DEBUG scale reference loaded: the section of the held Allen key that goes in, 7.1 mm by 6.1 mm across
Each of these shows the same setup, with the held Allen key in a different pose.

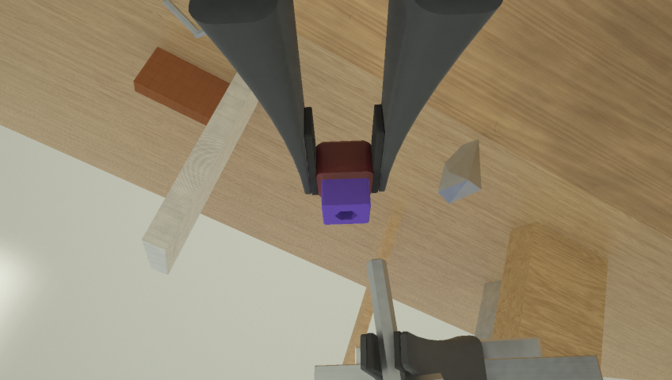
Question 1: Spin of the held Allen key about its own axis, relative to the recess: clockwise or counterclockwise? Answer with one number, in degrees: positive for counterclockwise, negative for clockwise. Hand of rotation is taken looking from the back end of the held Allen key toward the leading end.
+2
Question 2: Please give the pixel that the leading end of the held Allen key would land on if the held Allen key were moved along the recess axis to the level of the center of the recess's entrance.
(374, 239)

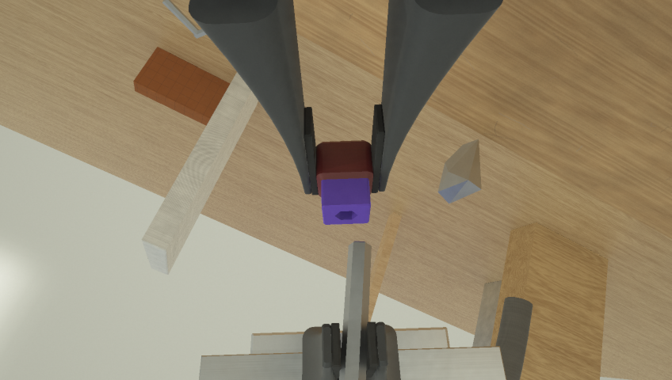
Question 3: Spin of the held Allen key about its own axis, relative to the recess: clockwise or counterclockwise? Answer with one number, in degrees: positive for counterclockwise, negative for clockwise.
+6
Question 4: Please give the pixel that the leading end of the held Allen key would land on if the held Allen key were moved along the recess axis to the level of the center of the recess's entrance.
(358, 214)

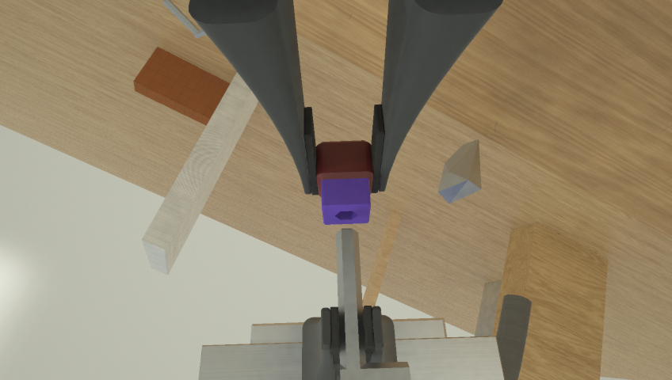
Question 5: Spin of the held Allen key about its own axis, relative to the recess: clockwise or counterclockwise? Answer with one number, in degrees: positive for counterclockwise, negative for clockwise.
0
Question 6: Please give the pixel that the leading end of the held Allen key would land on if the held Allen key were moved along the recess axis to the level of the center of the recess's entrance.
(346, 215)

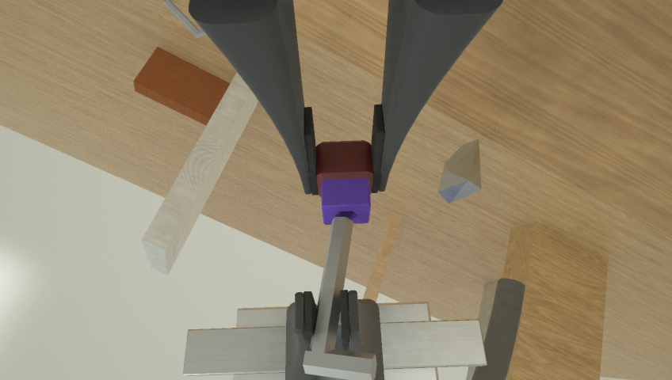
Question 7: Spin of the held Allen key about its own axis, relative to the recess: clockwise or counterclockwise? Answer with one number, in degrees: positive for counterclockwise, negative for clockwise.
+14
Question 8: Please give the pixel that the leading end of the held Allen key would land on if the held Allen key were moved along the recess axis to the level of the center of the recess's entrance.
(342, 213)

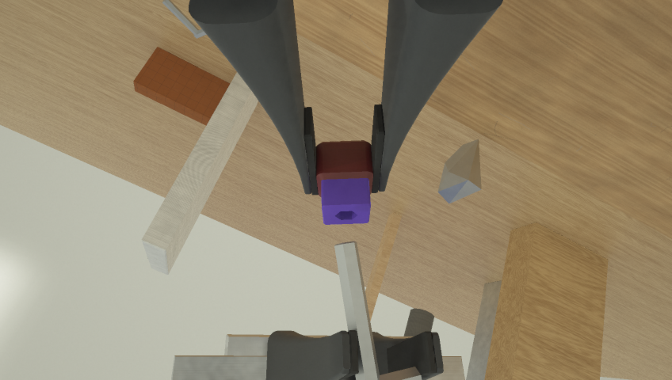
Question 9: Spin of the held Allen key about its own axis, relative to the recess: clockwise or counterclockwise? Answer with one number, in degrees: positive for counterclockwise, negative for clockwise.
-14
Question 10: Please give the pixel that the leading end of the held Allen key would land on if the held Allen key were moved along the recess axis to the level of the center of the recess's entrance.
(343, 209)

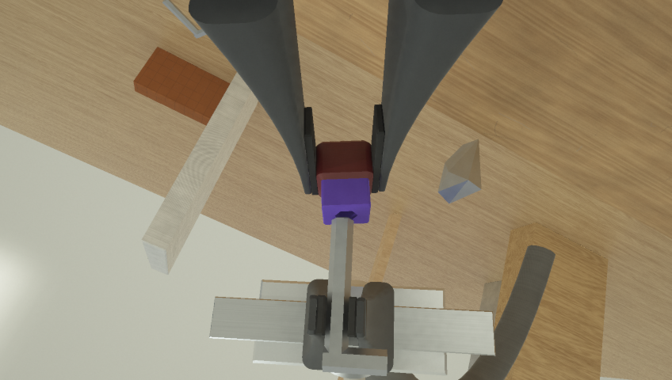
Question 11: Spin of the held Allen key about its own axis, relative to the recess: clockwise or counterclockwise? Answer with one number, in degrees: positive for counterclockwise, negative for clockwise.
+3
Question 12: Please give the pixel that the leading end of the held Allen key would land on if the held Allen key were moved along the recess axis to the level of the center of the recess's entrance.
(342, 217)
